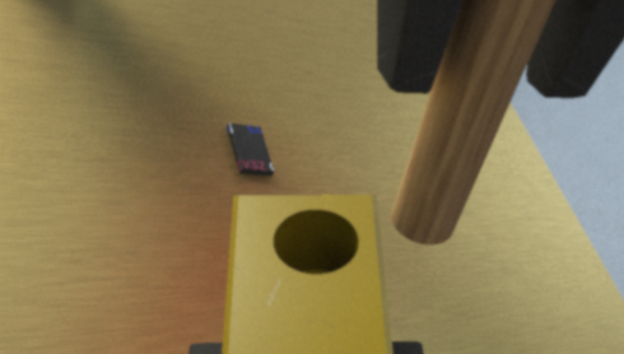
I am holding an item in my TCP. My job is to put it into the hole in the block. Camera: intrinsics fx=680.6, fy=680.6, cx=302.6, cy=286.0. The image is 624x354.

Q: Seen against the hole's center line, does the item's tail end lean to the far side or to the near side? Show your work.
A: Leading end at [422, 221]
30 mm back along its center line: [484, 58]
If it were straight, that would be at [456, 60]
The difference has a component of 6.7 px to the far side
At about 4.65 px/mm, that's 6.7 / 4.65 = 1.4 mm
Its tail end leans asin(1.4 / 30) = 3° that way, so its leading end points to the near side
So: Far side

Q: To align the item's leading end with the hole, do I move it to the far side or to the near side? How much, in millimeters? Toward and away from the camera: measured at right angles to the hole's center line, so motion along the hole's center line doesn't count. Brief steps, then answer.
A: Leading end at [422, 221], hole at [315, 240]
Gap along the axis ≈ 0.8 mm
Pushed straight in, it lands at [422, 224]
Its miss has a component of 27.8 px to the far side
Scale that way ≈ 4.64 px/mm
Offset = 27.8 / 4.64 = 6.0 mm
So: Near side, 6.0 mm

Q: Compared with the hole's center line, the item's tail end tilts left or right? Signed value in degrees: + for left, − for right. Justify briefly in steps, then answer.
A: Leading end at [422, 221]
30 mm back along its center line: [484, 58]
If it were straight, that would be at [456, 60]
The difference has a component of 29.1 px right
At about 7.97 px/mm, that's 29.1 / 7.97 = 3.7 mm
Its tail end leans asin(3.7 / 30) = 7° that way, so its leading end points left
So: -7

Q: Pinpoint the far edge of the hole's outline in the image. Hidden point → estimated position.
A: [321, 209]

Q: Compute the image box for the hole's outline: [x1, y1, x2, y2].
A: [273, 209, 358, 274]

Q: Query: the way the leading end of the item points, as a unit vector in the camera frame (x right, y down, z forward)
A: [-0.13, 0.62, 0.77]
